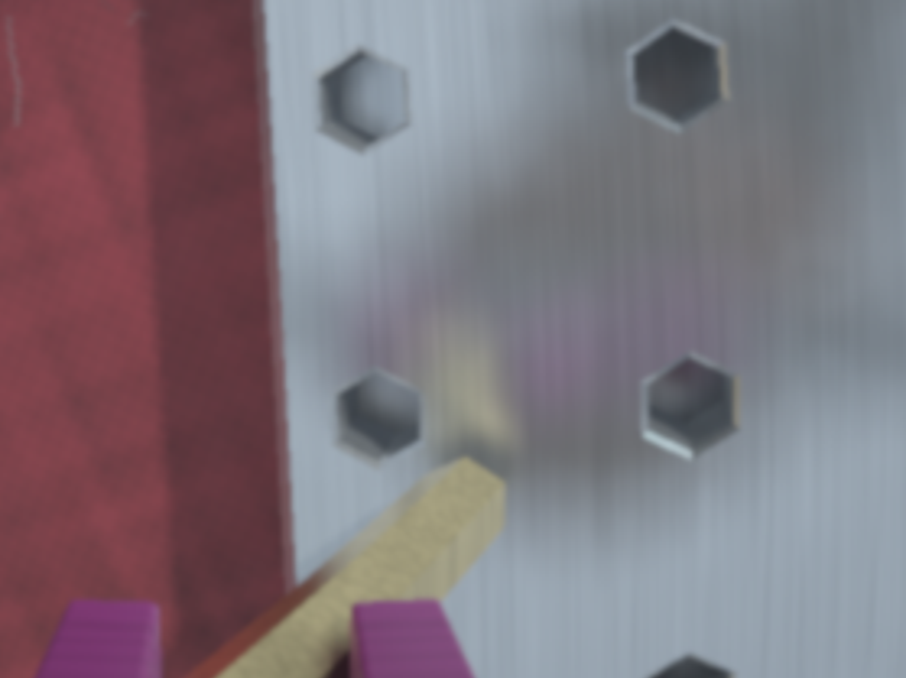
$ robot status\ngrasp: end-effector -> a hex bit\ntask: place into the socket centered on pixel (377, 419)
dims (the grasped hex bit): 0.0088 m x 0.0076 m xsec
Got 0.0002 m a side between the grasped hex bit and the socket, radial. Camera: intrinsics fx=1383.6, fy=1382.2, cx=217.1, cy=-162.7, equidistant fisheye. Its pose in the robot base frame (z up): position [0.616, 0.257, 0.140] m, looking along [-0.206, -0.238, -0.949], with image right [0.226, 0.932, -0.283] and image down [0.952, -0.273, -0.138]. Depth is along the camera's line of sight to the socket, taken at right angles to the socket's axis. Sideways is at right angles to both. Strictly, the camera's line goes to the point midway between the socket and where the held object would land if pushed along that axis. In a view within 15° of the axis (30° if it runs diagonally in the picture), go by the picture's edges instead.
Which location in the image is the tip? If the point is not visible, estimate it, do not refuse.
(465, 499)
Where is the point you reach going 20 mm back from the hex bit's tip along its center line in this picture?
(387, 579)
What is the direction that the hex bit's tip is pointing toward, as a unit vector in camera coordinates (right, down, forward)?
[0.46, 0.12, 0.88]
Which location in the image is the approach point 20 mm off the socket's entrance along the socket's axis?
(333, 484)
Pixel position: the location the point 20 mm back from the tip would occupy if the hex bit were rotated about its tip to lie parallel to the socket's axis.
(435, 581)
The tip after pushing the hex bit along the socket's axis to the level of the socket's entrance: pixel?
(471, 484)
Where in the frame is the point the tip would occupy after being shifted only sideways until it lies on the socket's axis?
(368, 432)
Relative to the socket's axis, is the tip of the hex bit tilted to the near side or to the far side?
near side
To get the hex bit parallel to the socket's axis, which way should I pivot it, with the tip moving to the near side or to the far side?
far side
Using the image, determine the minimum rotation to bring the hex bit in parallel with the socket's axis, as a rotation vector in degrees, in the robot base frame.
[-11, 2, 0]
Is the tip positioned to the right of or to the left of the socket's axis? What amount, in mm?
right, 10.7 mm
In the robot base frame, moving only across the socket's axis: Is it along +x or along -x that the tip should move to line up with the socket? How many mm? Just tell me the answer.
-x, 8.1 mm
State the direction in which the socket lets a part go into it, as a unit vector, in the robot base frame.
[0.00, 0.00, -1.00]
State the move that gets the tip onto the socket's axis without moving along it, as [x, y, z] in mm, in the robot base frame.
[-8.1, -7.3, 0.0]
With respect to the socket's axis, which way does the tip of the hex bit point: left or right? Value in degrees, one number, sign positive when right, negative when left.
10
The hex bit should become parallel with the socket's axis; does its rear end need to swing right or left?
right
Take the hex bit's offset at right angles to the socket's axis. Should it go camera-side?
Yes.
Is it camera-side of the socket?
No.
